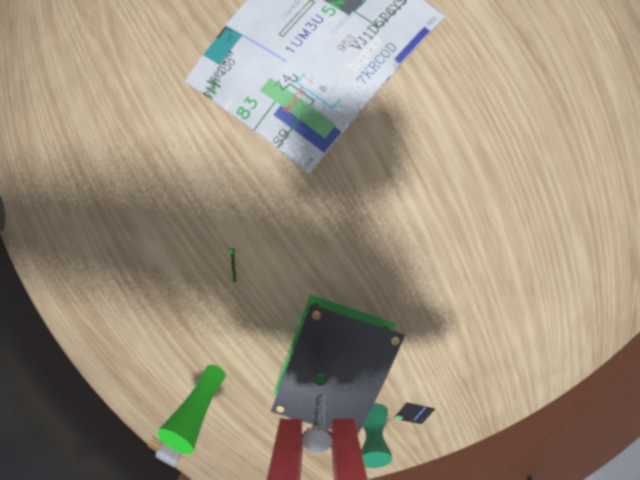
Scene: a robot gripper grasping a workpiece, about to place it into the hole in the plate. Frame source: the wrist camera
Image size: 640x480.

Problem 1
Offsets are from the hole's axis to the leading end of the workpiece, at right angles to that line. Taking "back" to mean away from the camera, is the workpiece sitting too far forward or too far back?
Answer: too far back

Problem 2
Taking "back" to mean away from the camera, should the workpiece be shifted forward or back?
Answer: forward

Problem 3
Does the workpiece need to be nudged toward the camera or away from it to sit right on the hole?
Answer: Toward it

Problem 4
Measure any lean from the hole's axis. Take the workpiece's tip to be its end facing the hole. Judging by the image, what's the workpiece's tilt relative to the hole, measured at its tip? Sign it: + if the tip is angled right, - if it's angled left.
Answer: 3°

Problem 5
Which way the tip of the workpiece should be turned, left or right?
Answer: It should be turned to the left.
